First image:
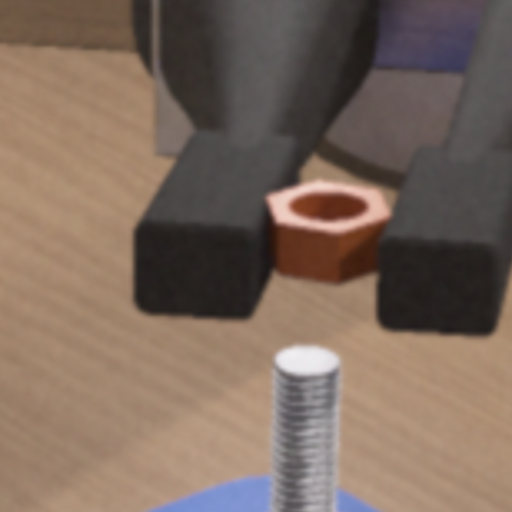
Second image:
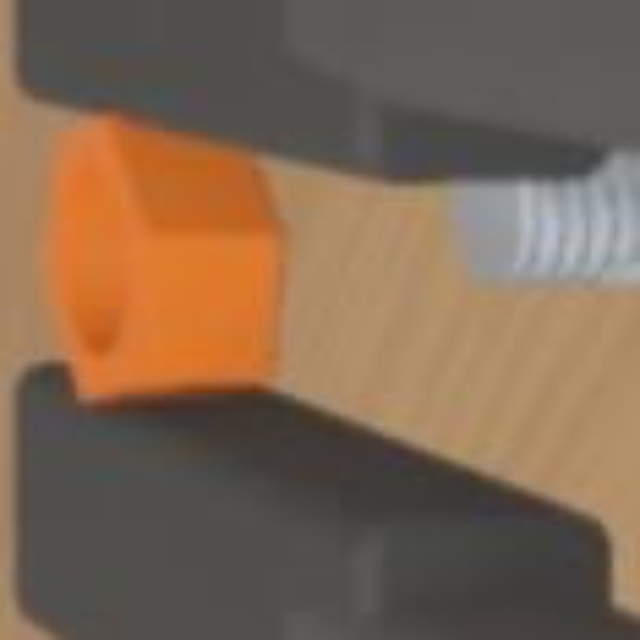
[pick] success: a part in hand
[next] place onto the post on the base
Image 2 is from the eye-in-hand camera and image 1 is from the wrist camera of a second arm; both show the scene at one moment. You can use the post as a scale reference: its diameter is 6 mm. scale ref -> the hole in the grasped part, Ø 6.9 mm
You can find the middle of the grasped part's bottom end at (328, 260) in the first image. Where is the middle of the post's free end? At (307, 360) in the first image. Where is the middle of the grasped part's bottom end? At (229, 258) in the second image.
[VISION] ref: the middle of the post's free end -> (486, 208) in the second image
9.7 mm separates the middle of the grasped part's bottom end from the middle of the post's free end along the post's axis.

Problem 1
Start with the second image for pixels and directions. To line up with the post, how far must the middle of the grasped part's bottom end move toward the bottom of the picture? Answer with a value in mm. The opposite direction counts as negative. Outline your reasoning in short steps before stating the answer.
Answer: Leading end at (229, 258), post at (486, 208)
Gap along the axis ≈ 9.7 mm
Pushed straight on, it lands at (487, 249)
Its miss has a component of 41.5 px toward the bottom of the picture
Scale that way ≈ 27.49 px/mm
Offset = 41.5 / 27.49 = 1.5 mm
Answer: -1.5
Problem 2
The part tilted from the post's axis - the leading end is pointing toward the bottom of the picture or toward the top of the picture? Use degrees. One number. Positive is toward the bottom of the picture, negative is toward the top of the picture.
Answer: 1
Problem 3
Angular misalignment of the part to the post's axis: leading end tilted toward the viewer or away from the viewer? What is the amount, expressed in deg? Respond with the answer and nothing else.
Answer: 1 deg away
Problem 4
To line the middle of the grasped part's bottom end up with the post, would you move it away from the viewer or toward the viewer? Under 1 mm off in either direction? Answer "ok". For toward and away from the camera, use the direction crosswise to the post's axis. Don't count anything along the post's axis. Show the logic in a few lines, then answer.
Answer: The second image: leading end at (229, 258), post at (486, 208)
The first image: leading end at (328, 260), post at (307, 360)
Let g be the gap along the axis, d the offset away from the second image's camera, and s the offset downward in the second image
s ≈ 1.5 mm
In the second image it looks 8.8 mm out along the axis: 0.9 g + 0.44 d = 8.8
In the first image it looks 8.6 mm out along the axis: 0.89 g - 0.45 d + 0.01 s = 8.6
Solving: g = 9.7 mm, d = 0.1 mm
Answer: ok
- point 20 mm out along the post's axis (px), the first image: (313, 149)
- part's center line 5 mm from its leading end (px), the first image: (328, 207)
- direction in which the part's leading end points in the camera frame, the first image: [-0.06, 0.90, 0.43]
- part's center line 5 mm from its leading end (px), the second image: (96, 259)
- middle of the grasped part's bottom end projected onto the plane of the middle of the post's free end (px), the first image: (324, 362)
